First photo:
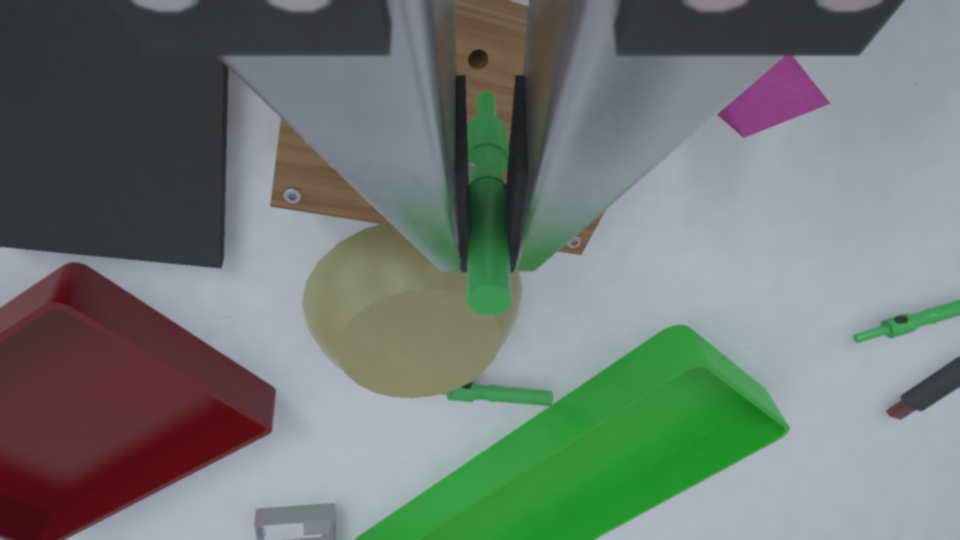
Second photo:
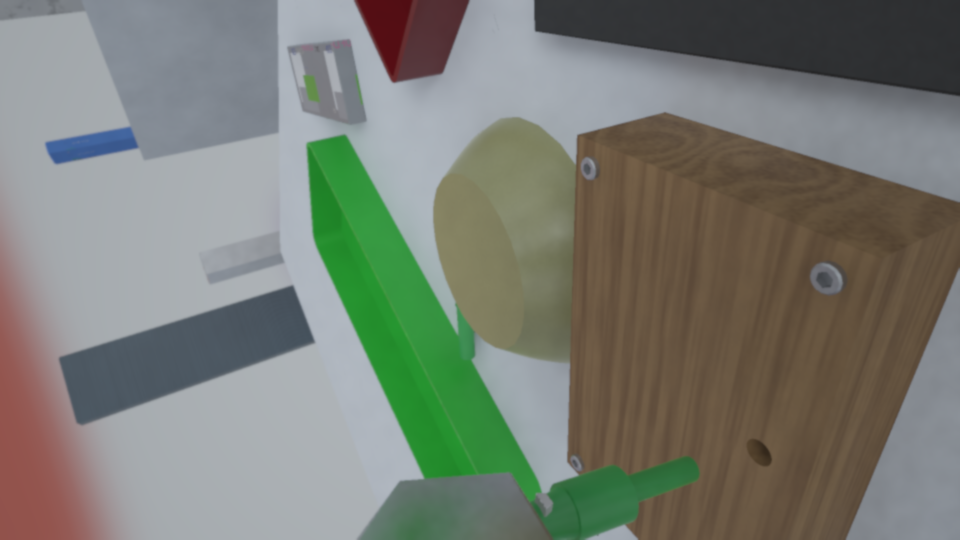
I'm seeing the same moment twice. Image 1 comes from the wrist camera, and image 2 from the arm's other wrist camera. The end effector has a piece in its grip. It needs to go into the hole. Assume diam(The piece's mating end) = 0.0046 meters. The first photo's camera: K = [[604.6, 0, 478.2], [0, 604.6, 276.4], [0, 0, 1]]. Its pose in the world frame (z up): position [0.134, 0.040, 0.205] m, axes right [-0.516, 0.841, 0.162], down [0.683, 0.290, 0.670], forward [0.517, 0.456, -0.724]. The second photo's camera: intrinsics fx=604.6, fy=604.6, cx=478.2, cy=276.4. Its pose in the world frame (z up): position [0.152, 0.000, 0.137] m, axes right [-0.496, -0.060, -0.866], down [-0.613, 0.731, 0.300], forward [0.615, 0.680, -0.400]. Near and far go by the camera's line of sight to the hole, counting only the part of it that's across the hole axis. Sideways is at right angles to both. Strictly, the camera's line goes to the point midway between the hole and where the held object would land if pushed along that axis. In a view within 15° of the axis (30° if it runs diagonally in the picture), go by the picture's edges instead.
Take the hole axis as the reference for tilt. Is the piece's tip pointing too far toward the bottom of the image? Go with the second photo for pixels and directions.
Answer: Yes

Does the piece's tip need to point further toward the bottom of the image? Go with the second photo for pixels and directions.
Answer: No

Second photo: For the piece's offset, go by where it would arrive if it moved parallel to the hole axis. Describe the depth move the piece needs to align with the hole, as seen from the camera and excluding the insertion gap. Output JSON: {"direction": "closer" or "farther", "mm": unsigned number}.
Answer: {"direction": "closer", "mm": 3.5}

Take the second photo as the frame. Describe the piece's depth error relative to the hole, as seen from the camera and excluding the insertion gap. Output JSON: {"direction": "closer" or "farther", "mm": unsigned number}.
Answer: {"direction": "farther", "mm": 3.5}
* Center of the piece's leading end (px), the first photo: (485, 99)
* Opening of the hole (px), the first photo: (478, 59)
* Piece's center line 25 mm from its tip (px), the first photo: (486, 158)
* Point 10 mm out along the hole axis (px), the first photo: (485, 77)
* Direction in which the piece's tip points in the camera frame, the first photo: [0.00, -0.70, 0.71]
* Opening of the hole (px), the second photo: (758, 452)
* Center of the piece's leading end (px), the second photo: (690, 468)
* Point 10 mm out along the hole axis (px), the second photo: (719, 477)
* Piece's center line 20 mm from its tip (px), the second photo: (597, 501)
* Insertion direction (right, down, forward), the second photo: [0.87, -0.30, 0.40]
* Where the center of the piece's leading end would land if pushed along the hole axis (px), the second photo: (735, 441)
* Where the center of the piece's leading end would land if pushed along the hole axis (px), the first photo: (478, 78)
